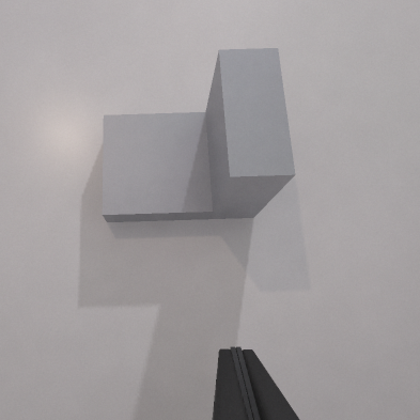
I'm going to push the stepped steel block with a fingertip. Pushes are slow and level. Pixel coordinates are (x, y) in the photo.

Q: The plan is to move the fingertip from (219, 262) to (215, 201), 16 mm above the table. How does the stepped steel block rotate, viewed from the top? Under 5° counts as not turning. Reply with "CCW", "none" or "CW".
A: none
